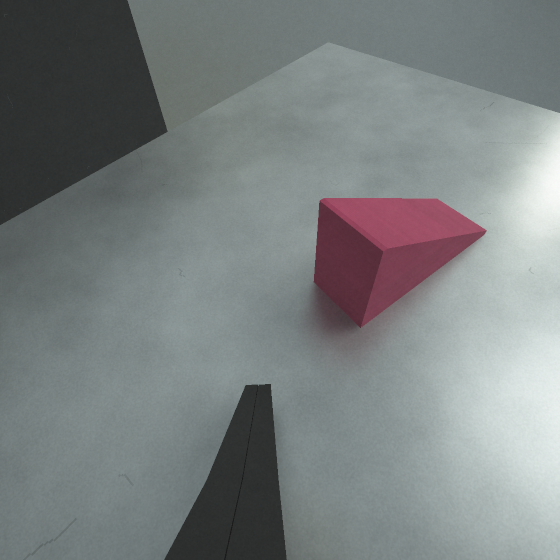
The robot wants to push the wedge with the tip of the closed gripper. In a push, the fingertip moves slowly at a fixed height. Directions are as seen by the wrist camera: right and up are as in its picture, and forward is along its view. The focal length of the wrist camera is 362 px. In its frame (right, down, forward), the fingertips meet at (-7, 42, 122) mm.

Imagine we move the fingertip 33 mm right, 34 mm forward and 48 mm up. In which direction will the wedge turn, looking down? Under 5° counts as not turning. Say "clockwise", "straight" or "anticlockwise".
clockwise

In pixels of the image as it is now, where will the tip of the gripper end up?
(339, 266)

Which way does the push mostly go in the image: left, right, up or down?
up

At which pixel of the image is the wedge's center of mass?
(391, 246)

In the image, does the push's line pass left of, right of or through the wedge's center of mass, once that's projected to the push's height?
Left of it
